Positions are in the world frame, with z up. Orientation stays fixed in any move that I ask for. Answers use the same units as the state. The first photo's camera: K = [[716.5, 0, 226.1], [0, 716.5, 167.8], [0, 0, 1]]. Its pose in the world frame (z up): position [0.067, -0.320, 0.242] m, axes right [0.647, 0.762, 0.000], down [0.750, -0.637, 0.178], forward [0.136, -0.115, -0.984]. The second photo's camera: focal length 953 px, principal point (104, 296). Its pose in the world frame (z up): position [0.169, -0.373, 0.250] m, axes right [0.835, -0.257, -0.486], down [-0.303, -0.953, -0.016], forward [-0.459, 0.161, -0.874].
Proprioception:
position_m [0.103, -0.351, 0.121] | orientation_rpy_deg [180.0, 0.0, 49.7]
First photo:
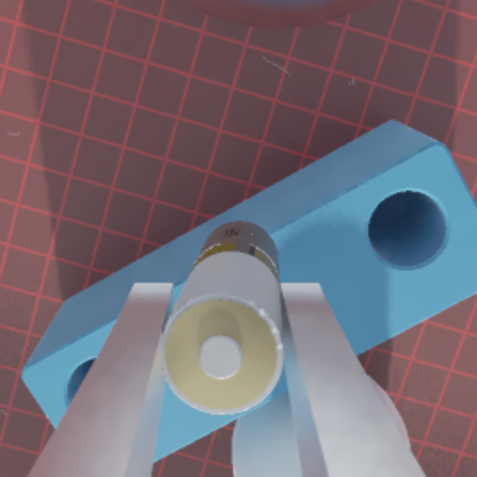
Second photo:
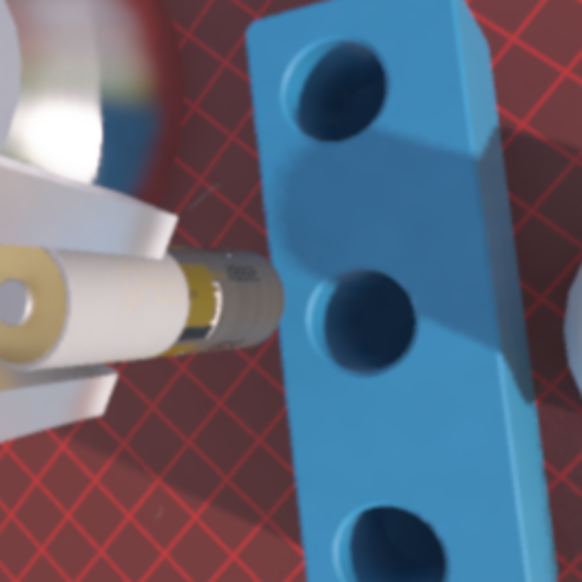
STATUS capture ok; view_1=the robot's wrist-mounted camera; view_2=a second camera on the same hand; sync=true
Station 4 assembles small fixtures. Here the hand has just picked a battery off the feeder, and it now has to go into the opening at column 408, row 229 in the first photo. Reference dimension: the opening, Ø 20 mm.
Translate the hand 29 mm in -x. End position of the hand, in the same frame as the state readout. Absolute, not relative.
[0.074, -0.351, 0.121]

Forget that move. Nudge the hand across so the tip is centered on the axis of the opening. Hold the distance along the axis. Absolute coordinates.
[0.128, -0.316, 0.121]
